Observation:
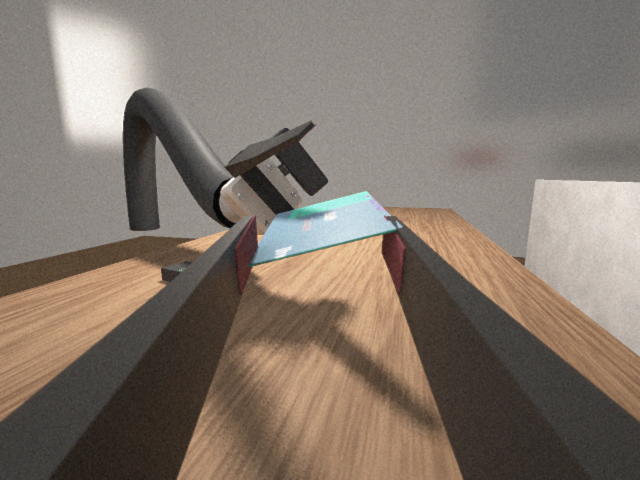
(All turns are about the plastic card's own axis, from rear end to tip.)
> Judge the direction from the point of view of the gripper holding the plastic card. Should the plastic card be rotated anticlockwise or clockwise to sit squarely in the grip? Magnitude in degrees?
14 degrees clockwise
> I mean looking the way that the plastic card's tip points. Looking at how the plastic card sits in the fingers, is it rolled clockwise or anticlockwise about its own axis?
anticlockwise
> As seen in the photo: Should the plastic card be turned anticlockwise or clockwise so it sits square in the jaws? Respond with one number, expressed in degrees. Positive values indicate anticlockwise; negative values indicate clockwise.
-14
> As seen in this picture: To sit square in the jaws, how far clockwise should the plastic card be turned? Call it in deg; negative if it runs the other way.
14
